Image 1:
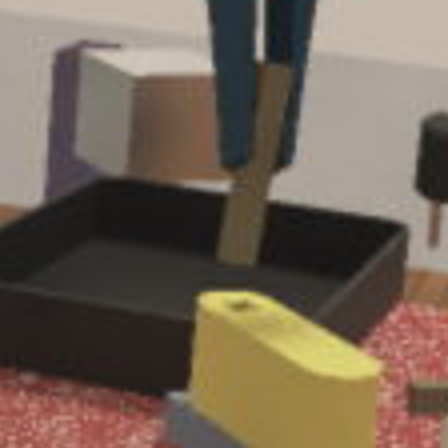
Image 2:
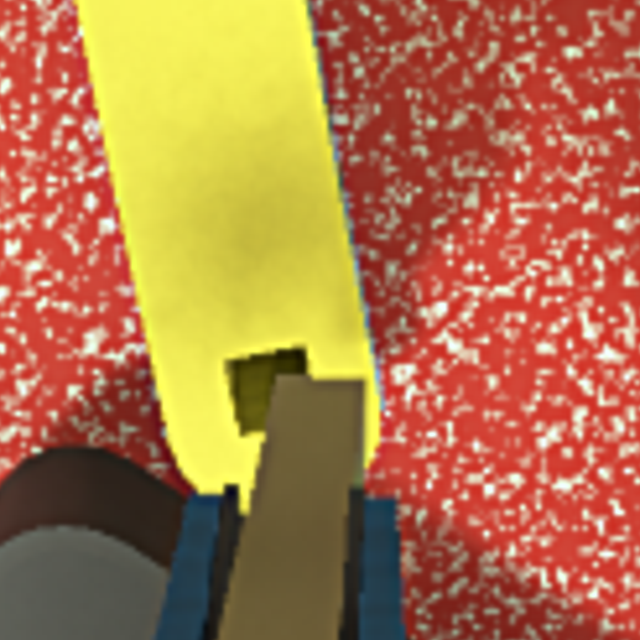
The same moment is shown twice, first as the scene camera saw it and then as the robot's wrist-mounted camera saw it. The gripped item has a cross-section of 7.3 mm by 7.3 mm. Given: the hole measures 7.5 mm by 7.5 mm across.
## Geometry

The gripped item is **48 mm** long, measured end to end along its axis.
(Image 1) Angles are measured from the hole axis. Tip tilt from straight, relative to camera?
8° toward the camera.
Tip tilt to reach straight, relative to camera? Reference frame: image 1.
8° away from the camera.
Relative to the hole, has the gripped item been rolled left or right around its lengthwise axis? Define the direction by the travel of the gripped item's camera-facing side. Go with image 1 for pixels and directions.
Left
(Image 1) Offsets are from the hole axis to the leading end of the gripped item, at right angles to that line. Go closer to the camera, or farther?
Farther.
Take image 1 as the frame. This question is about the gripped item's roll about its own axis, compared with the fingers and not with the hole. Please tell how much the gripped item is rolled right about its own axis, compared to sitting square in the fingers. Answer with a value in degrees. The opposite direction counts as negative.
0
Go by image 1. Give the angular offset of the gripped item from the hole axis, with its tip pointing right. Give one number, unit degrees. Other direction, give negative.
-6
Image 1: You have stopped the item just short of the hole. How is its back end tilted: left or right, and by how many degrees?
Right, 6°
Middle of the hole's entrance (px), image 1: [241, 306]
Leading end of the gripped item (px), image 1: [235, 261]
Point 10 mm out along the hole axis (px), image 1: [245, 266]
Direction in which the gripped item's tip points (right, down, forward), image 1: [-0.19, 0.98, 0.10]
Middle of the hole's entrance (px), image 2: [271, 391]
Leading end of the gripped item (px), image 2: [321, 415]
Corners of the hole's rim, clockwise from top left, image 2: [222, 360], [305, 344], [320, 421], [238, 437]
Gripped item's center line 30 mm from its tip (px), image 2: [292, 607]
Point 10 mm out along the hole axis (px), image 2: [278, 430]
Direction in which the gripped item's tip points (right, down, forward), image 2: [0.02, -0.19, 0.98]
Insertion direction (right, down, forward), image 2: [-0.13, -0.10, 0.99]
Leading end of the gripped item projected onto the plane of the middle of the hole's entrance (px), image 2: [311, 369]
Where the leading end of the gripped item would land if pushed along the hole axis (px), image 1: [231, 308]
